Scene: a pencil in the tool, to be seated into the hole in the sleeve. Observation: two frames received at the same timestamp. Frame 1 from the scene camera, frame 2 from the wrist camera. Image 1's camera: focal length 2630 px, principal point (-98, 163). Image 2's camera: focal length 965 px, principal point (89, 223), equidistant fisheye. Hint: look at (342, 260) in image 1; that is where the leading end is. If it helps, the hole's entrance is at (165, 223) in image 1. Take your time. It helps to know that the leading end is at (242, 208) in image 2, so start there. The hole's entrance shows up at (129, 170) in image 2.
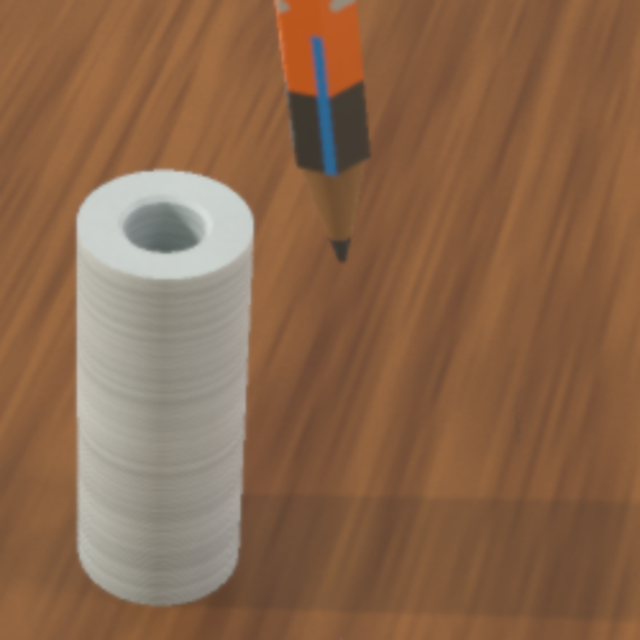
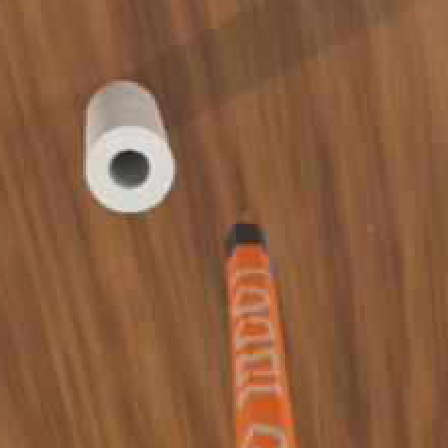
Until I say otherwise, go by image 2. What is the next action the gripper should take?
Swing the pencil's tail end 7° right and 4° to the near side, pivoting on its leading end. Shift the pencil 18 mm left and 11 mm to the near side. Then push it straight in.
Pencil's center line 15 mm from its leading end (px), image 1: (329, 131)
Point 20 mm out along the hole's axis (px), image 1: (168, 53)
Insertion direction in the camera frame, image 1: [0.04, 0.80, 0.60]
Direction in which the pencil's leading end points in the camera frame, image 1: [0.18, 0.77, 0.62]
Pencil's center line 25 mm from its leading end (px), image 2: (249, 271)
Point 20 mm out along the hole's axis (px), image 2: (134, 203)
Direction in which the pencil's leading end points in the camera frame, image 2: [0.10, -0.43, 0.90]
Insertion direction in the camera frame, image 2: [0.00, -0.34, 0.94]
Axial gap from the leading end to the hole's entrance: 8 mm
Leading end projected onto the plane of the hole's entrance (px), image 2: (236, 195)
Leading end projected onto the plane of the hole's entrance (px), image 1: (337, 324)
